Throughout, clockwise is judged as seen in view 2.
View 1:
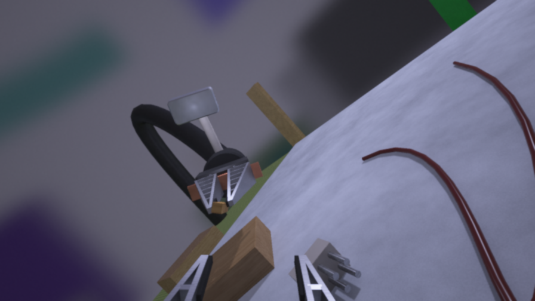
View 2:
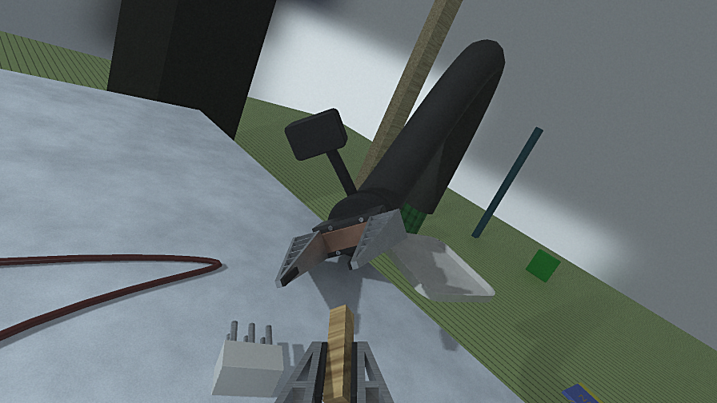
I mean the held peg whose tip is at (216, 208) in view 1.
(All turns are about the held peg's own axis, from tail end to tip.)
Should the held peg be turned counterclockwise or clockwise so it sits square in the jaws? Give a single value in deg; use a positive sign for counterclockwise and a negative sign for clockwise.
-27
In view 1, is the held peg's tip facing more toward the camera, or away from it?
Toward
